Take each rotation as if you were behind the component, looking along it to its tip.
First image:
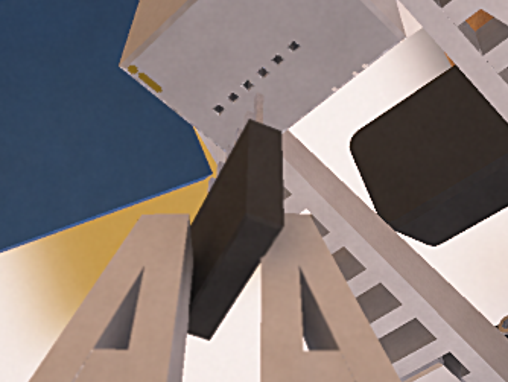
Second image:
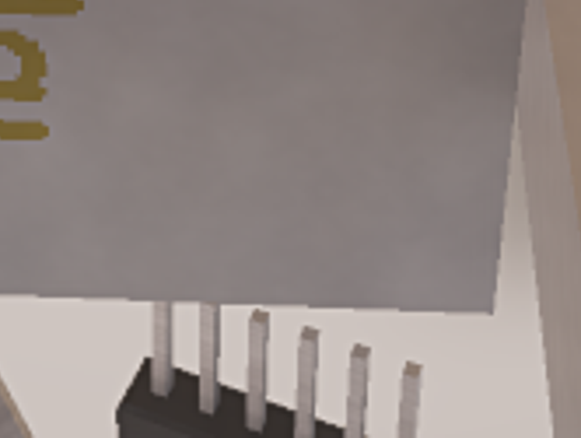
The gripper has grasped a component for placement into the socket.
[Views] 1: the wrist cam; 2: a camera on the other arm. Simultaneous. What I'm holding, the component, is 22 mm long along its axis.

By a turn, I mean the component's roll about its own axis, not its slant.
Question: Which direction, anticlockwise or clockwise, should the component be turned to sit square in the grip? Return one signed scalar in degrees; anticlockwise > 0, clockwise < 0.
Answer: 26
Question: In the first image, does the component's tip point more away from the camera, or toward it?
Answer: away
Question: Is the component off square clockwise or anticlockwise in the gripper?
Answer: clockwise
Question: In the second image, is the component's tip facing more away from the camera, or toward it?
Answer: toward
